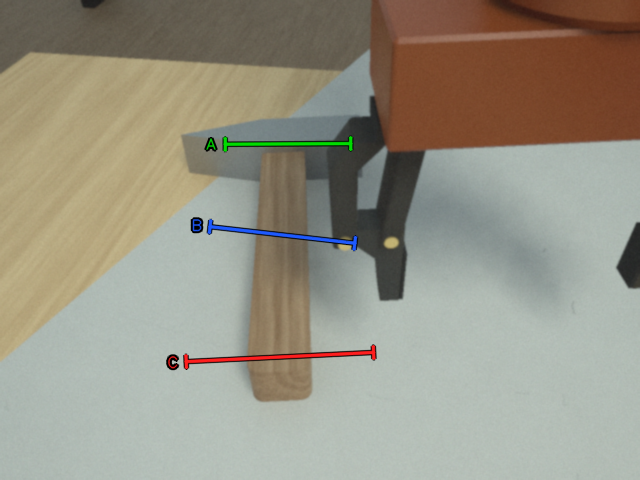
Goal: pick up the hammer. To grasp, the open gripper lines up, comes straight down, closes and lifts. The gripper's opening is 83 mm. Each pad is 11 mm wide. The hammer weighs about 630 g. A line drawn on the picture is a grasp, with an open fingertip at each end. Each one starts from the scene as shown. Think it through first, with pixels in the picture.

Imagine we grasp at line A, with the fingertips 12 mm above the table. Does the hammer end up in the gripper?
Open fingertips: [225, 144] and [350, 143]
Way in: a finger hits the hammer at [351, 117].
Answer: No

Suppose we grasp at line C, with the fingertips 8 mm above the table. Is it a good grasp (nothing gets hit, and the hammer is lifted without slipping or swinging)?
Open fingertips: [186, 361] and [373, 352]
Way in: clear.
The fingers overlap it by 14 mm from their tips.
Width at the pads: 25 mm
Once gripped, the pads press on it head-on.
Weight: about 630 g
Center of mass: [289, 156], 149 mm horizontally from the middle of where it's gripped
That's more twist than the pads can resist.
Answer: No
